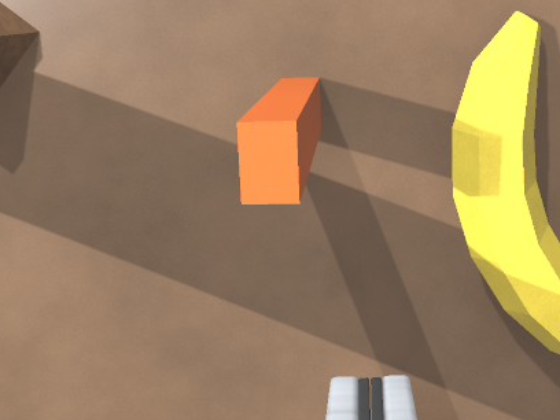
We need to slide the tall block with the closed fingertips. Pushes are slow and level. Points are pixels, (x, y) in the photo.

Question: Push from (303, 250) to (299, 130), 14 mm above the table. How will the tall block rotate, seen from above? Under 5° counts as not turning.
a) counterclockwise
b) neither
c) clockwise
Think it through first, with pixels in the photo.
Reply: In the photo, it goes mostly up.
The center of mass is at (288, 127). Projected to the push's height, it's at (298, 110).
The push's line passes through the center of mass.
Pushing up, through the center of mass, slides it with almost no turn.
Answer: b
